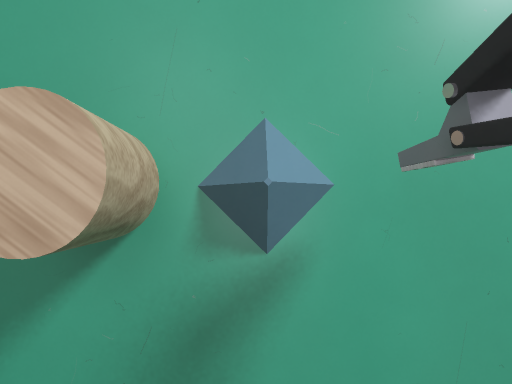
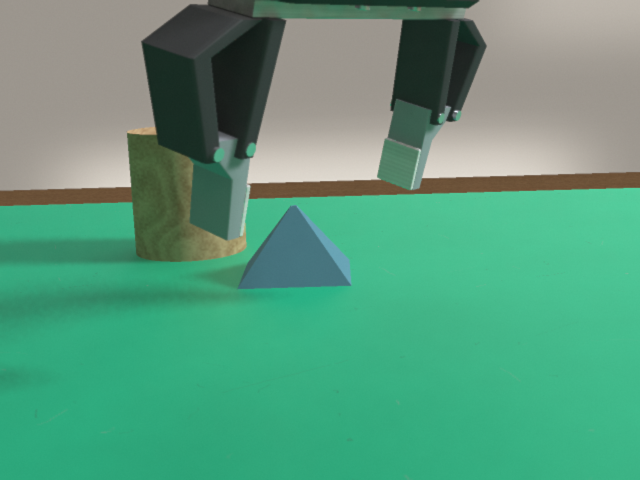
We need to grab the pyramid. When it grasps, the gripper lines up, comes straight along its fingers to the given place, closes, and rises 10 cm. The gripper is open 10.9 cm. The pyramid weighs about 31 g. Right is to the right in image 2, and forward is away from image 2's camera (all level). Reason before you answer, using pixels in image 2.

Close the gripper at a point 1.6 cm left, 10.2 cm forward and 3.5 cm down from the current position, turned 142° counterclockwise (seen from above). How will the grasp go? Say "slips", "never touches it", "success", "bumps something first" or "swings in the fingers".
Open fingertips: (182, 247) and (391, 229)
Their height above the table: 1.5 cm
Way in: clear.
The fingers overlap it by 0.8 cm from their tips.
They meet a corner or a slope.
That's too steep for friction to hold.
Answer: slips
